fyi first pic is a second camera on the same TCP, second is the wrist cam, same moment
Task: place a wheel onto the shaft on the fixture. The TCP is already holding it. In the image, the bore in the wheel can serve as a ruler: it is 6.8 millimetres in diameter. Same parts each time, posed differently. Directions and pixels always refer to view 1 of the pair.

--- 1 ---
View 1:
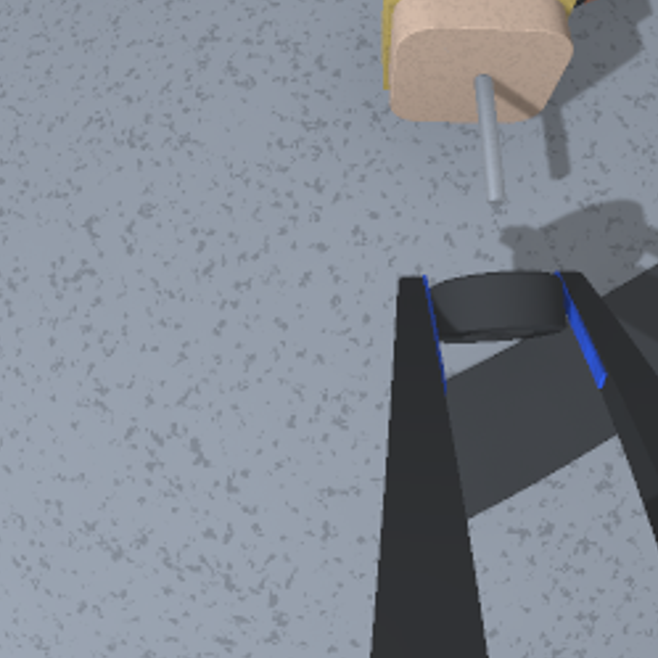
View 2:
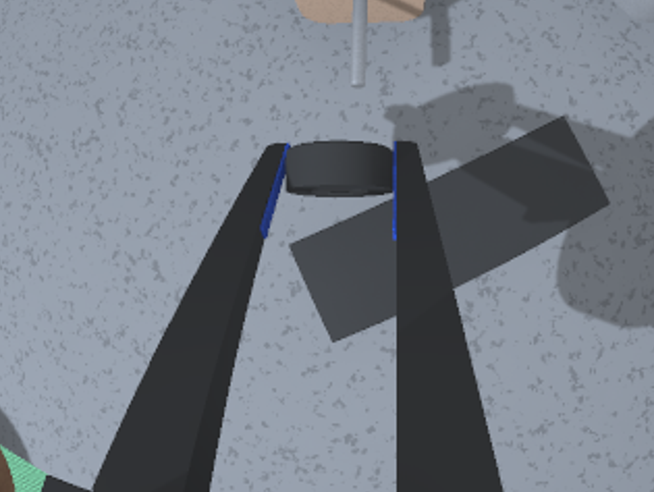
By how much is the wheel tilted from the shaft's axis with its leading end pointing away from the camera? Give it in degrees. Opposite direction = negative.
-1.8
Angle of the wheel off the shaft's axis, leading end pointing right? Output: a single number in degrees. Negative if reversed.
-0.8

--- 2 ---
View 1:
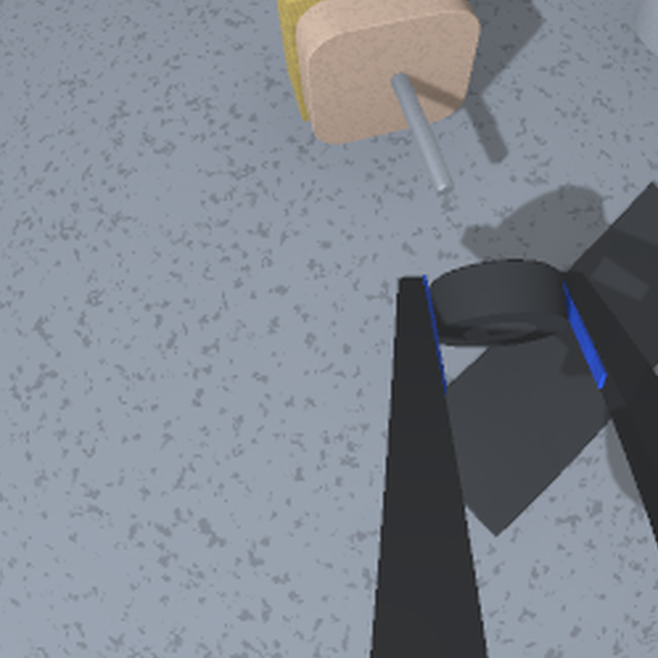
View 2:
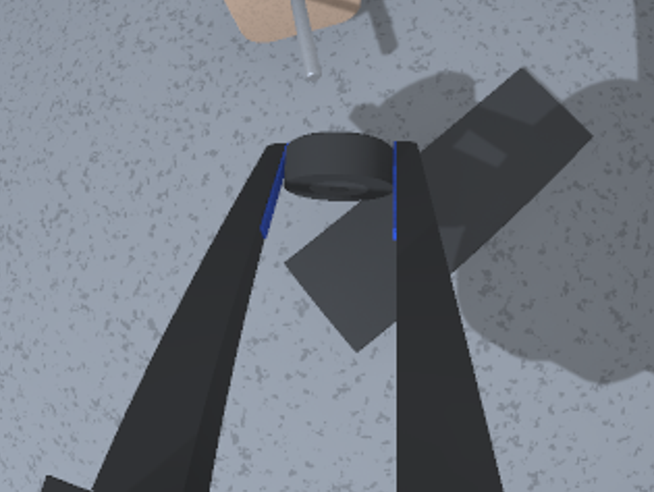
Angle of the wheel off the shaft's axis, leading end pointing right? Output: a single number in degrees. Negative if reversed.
14.6

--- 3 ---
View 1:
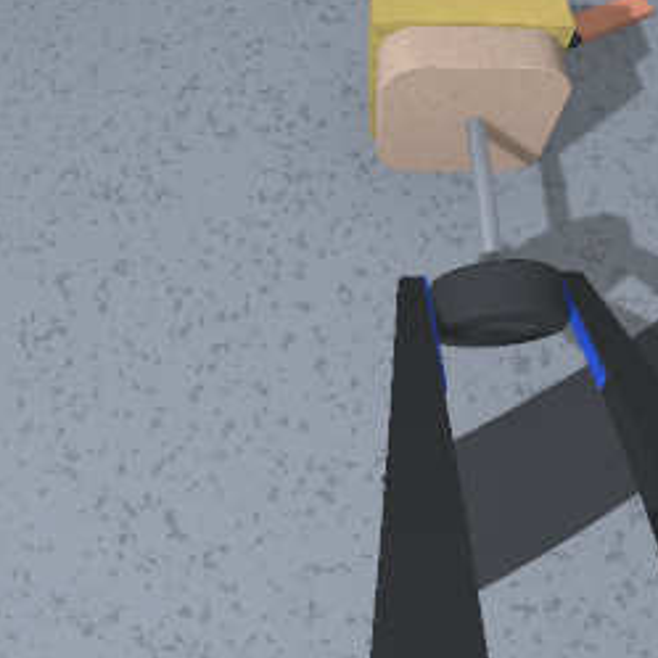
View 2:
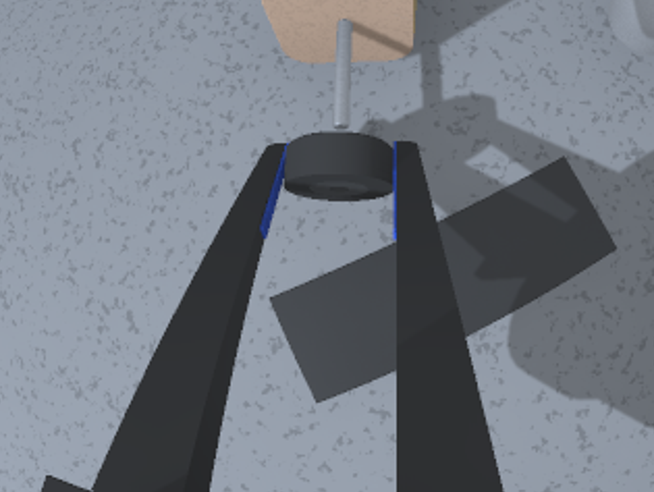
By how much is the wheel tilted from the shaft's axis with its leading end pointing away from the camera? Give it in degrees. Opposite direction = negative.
0.0
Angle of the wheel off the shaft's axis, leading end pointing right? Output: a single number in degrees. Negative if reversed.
0.0

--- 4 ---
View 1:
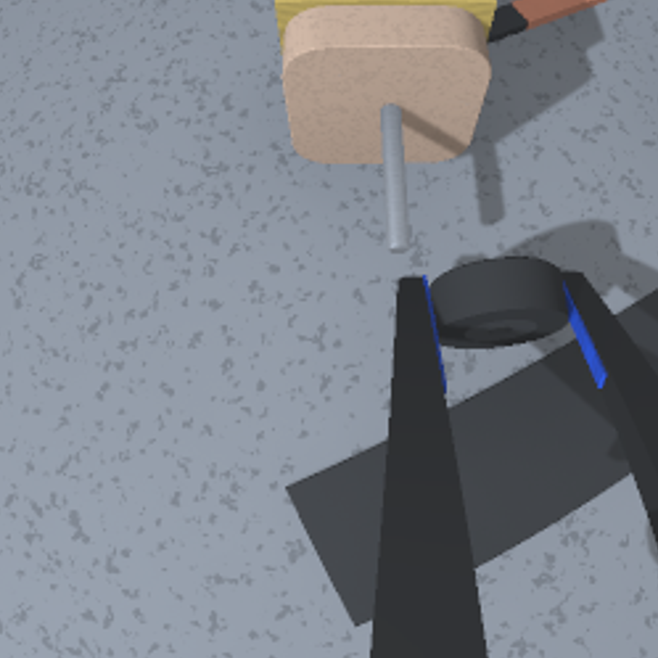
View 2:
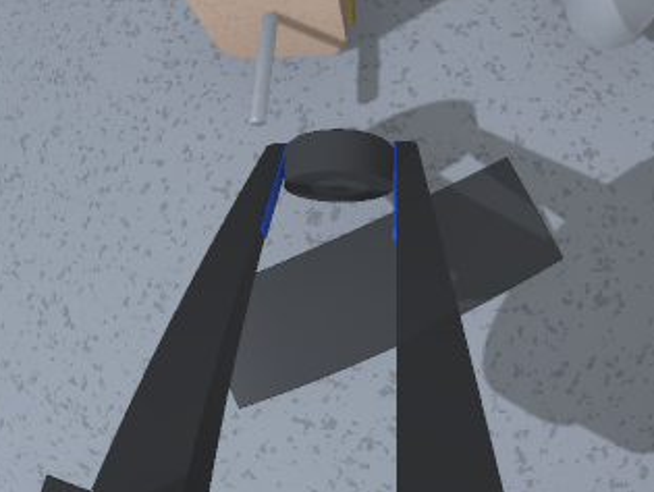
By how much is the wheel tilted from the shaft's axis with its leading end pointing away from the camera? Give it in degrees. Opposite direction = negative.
1.7
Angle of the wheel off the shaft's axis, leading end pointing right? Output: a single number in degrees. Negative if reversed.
-1.4
